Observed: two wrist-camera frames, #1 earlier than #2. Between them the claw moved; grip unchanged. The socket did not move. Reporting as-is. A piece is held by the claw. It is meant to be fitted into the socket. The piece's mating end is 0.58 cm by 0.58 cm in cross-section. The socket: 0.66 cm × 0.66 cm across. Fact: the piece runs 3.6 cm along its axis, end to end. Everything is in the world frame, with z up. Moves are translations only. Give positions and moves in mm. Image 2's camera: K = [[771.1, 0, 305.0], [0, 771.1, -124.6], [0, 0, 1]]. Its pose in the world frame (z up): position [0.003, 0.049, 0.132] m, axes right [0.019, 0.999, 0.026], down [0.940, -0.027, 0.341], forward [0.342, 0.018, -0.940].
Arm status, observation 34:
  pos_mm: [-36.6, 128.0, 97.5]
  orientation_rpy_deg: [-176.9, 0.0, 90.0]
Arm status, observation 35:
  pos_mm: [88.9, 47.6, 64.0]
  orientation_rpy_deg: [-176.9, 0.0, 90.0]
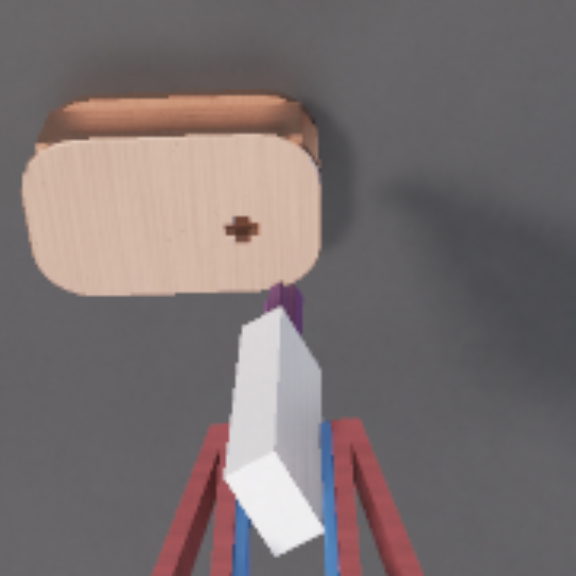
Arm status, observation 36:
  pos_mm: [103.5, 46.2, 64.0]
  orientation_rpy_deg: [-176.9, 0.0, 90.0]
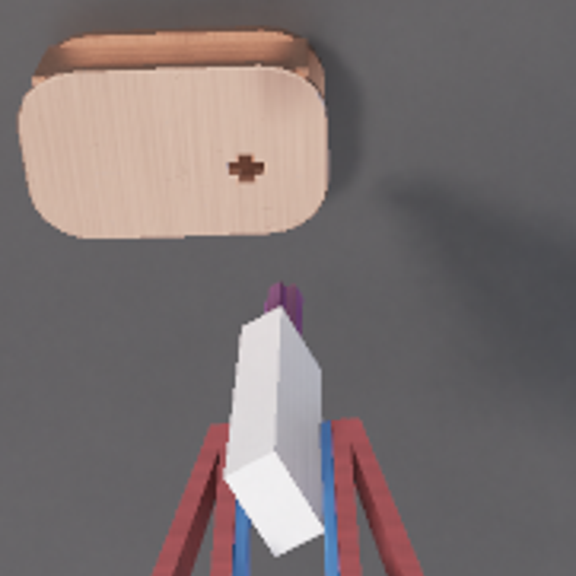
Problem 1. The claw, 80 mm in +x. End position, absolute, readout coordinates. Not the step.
[183.5, 46.2, 64.0]
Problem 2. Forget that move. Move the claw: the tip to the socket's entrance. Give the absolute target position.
[100.3, 39.2, 39.2]
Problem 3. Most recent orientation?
[-176.9, 0.0, 90.0]
